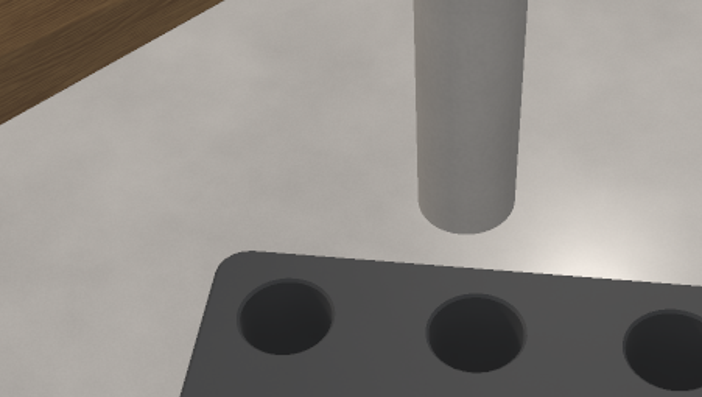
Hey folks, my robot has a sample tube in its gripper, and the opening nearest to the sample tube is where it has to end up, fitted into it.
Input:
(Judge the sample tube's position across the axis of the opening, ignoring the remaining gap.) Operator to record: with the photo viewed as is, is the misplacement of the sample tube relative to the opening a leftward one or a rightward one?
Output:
Leftward

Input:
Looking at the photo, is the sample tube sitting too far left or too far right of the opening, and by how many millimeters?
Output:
Too far left, 3.3 mm

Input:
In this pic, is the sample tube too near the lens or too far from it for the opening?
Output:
Too far

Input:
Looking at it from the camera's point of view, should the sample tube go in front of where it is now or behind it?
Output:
front

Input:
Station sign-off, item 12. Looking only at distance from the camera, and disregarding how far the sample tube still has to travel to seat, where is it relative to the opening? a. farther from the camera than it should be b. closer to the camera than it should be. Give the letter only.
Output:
a
